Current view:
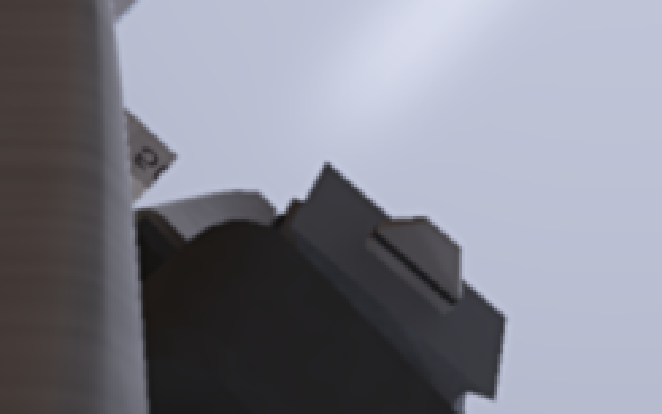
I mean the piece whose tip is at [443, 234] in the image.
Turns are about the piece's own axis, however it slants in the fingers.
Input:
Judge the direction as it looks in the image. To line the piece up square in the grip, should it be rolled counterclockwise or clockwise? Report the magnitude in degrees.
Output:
0°

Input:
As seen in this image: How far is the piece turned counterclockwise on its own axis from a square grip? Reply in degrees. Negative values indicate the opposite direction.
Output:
0
